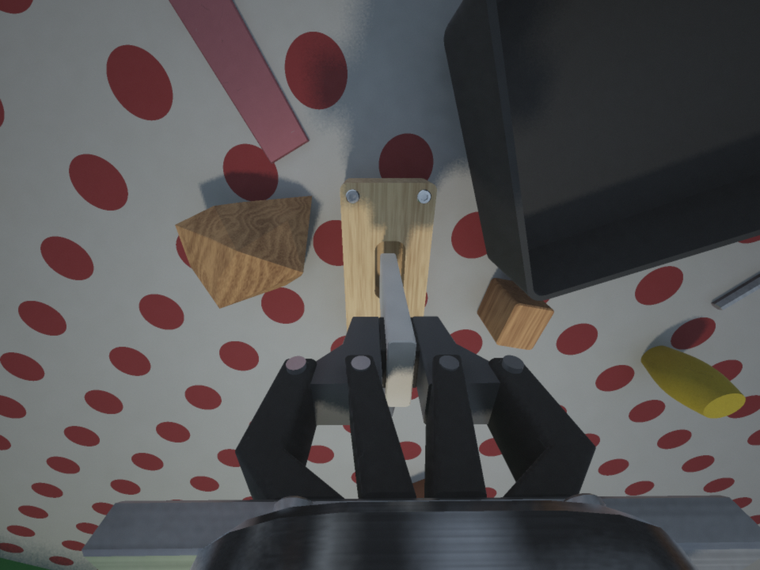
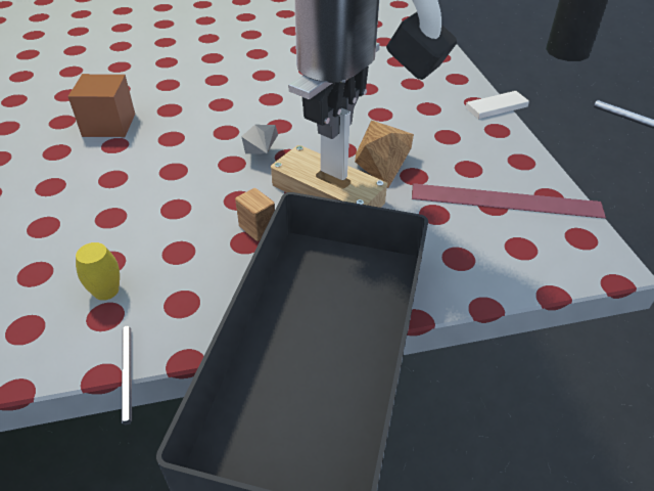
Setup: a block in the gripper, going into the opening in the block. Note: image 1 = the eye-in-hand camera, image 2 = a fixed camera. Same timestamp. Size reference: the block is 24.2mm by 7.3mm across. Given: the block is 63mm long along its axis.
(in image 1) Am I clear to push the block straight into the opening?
Yes. It's lined up and straight, so slide it straight in.
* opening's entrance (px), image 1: x=389, y=271
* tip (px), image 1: x=387, y=276
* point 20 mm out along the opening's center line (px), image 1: x=392, y=291
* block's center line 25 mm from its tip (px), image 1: x=390, y=303
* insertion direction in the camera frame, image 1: [-0.01, -0.45, 0.89]
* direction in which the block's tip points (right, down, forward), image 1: [0.00, -0.45, 0.89]
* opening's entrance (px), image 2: x=333, y=178
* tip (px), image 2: x=333, y=173
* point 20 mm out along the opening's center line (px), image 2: x=333, y=159
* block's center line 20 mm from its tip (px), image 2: x=334, y=154
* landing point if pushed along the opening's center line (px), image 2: x=333, y=177
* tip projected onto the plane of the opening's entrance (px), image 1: x=386, y=272
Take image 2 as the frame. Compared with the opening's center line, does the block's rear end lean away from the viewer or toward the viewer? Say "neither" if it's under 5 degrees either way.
neither
